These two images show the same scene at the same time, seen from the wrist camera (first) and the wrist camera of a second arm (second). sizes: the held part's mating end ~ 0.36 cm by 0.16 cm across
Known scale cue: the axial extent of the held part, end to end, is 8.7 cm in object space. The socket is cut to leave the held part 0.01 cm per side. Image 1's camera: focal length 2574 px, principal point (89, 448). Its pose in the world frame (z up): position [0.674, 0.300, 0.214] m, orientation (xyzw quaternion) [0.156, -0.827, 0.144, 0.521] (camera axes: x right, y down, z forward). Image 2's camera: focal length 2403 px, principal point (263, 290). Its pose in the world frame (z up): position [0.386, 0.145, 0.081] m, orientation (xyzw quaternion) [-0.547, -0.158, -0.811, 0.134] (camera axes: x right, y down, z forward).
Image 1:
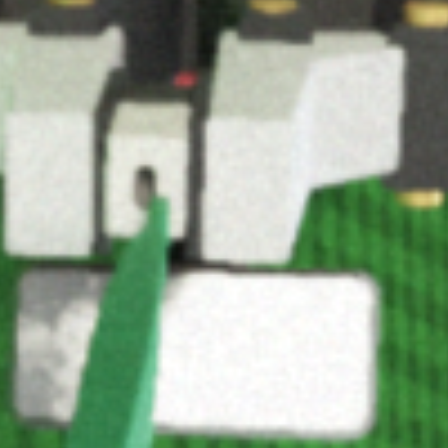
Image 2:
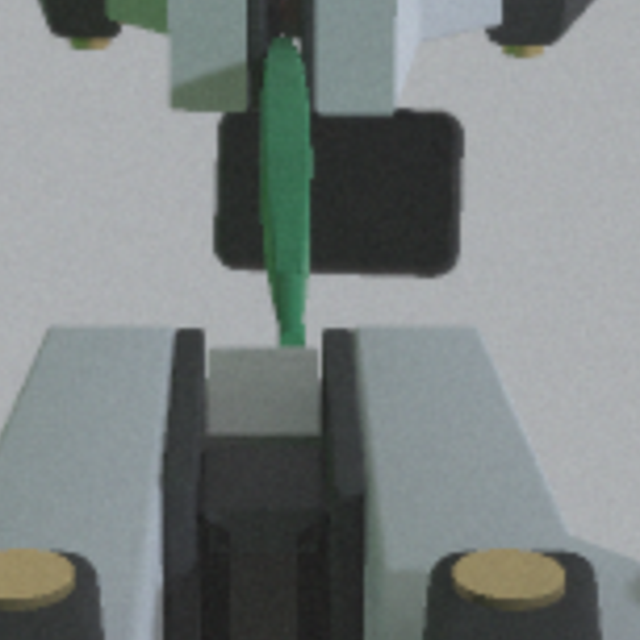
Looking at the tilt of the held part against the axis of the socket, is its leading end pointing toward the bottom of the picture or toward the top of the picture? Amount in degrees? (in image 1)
2° down

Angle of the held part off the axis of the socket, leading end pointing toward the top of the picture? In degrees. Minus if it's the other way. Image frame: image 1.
-2

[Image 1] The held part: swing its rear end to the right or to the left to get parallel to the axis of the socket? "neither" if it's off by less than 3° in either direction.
neither

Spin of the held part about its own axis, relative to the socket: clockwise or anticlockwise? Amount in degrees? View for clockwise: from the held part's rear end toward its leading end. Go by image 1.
0°

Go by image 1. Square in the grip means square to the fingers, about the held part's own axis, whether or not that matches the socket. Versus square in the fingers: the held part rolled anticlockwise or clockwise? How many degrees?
0°

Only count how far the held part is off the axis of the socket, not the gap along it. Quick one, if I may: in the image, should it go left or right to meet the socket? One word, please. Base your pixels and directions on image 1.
left

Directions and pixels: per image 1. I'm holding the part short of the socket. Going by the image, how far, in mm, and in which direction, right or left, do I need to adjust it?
1.7 mm, left
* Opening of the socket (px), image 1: (144, 188)
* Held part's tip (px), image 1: (160, 215)
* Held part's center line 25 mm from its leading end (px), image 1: (143, 293)
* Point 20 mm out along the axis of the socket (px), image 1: (129, 252)
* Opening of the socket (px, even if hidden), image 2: (263, 411)
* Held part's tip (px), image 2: (291, 357)
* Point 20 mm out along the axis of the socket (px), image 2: (263, 294)
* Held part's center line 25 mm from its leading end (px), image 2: (288, 240)
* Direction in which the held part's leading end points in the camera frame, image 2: [0.00, 0.31, -0.95]
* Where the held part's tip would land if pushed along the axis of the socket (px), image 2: (293, 409)
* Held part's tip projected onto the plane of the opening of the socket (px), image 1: (165, 190)

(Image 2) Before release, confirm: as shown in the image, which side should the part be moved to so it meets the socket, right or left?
Left
